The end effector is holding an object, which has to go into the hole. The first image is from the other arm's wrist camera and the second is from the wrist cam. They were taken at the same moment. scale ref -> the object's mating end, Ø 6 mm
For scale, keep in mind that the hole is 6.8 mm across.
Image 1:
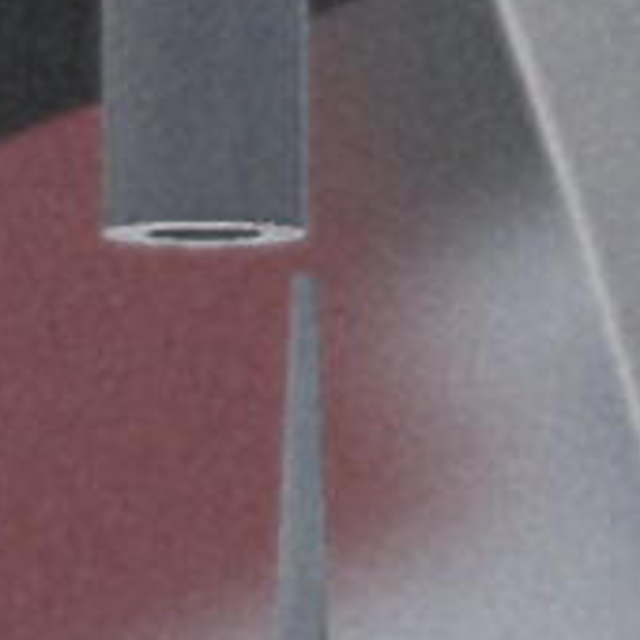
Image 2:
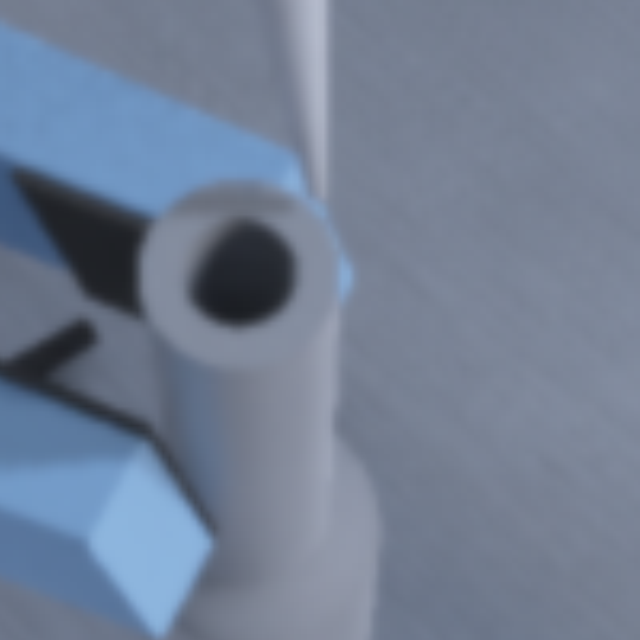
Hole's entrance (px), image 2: (239, 272)
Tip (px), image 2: (316, 191)
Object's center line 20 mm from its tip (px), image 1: (301, 623)
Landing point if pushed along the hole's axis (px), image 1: (302, 238)
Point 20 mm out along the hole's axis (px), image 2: (234, 148)
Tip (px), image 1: (302, 276)
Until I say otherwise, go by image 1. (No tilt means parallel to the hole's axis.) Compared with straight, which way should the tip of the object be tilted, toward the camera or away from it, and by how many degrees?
Toward the camera, 4°
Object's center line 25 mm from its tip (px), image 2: (290, 8)
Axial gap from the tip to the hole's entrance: 2.2 mm
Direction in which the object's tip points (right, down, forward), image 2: [0.08, 0.28, 0.96]
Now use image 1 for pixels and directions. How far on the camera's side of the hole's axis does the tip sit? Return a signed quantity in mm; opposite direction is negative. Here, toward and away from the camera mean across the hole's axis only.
-2.2
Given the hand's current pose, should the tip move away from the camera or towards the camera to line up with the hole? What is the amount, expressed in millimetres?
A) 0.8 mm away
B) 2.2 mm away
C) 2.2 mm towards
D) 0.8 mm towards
C
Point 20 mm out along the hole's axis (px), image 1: (203, 587)
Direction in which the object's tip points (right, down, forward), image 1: [0.01, -1.00, 0.06]
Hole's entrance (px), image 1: (203, 234)
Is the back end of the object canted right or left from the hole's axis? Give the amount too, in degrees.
0 degrees
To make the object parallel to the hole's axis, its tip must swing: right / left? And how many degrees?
0 degrees
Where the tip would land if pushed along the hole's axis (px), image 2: (316, 204)
